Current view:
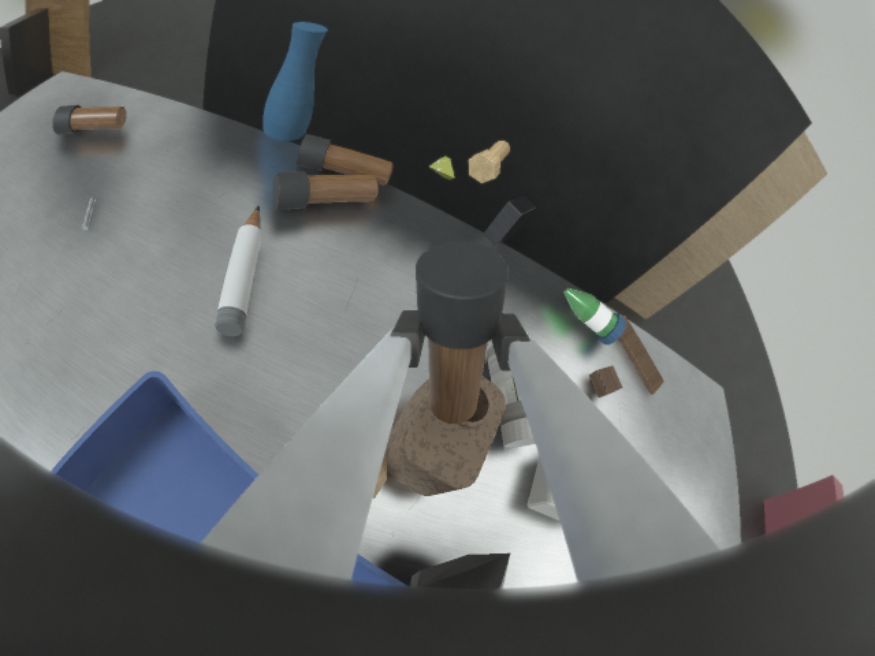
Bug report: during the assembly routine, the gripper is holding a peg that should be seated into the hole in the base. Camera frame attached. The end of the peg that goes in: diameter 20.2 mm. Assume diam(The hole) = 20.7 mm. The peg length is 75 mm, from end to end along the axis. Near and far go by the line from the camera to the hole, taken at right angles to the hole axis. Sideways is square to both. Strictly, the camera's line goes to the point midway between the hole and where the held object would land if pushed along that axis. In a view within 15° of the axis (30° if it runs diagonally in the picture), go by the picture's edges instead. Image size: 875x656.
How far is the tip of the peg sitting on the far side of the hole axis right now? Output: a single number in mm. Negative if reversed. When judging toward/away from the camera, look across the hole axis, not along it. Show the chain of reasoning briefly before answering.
Tip at [453, 405], hole at [469, 400]
Gap along the axis ≈ 7.3 mm
Pushed straight in, it lands at [446, 410]
Its miss has a component of 24.9 px towards the camera
Scale that way ≈ 1.81 px/mm
Offset = 24.9 / 1.81 = 13.8 mm
Final answer: -13.8
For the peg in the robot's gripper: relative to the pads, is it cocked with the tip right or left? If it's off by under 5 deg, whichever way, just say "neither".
neither
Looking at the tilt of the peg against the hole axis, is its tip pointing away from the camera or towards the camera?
Away
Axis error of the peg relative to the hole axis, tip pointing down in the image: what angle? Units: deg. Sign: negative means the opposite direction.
23
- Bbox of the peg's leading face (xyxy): [434, 389, 472, 422]
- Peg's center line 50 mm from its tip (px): [458, 326]
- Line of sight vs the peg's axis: 31 deg
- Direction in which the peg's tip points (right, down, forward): [0.00, 0.68, 0.73]
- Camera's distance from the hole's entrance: 17.2 cm
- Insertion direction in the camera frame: [-0.41, 0.48, 0.77]
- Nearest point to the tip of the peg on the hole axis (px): [477, 395]
